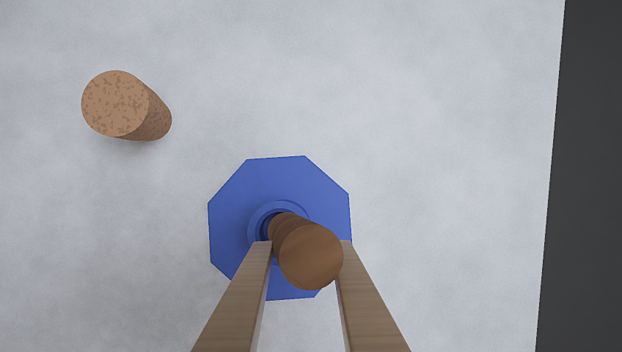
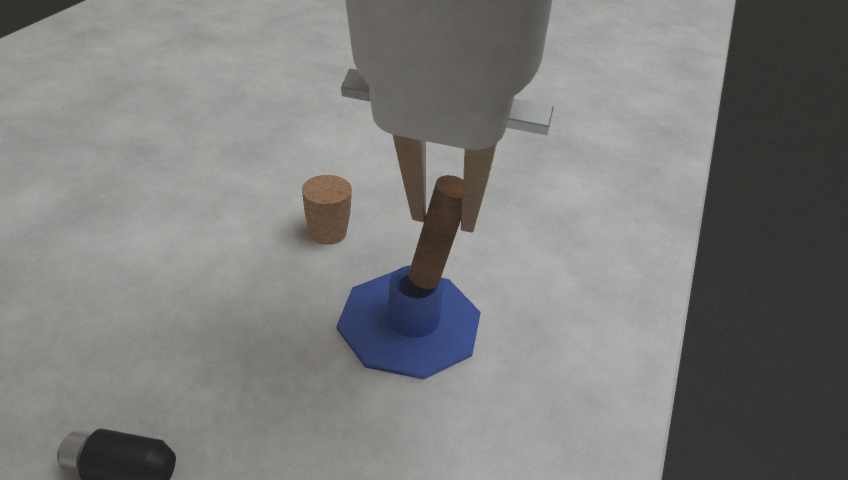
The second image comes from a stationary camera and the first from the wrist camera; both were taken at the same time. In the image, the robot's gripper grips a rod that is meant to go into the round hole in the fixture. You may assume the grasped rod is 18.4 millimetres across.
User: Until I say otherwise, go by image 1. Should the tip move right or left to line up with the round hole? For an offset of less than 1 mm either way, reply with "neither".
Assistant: Left

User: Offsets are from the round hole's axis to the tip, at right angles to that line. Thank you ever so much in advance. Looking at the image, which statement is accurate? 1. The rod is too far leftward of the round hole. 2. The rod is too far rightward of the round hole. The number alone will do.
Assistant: 2

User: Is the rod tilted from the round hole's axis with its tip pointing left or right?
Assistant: Left

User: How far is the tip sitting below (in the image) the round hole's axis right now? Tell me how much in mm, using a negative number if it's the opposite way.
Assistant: -1.3

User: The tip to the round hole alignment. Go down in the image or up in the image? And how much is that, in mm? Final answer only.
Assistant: Down, 1.3 mm

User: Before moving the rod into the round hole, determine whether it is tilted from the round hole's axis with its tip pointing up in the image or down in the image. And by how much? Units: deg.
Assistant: 0°
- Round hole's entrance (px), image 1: (279, 233)
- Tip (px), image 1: (286, 231)
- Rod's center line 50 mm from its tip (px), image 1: (302, 247)
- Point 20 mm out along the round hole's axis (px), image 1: (276, 238)
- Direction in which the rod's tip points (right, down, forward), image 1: [-0.17, 0.05, 0.98]
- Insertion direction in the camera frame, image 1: [-0.02, 0.05, 1.00]
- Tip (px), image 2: (424, 277)
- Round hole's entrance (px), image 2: (416, 283)
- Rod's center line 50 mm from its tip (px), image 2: (445, 211)
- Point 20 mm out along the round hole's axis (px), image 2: (418, 257)
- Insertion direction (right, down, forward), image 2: [-0.07, 0.76, 0.65]
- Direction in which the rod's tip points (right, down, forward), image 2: [-0.23, 0.72, 0.66]
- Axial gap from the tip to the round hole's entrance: 5.0 mm
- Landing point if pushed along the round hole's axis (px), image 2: (423, 283)
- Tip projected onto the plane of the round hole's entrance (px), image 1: (287, 230)

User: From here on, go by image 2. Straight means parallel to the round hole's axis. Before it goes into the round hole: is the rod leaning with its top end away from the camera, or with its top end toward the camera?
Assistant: toward

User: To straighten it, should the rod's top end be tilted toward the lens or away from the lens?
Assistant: Away from the lens, 2 degrees.
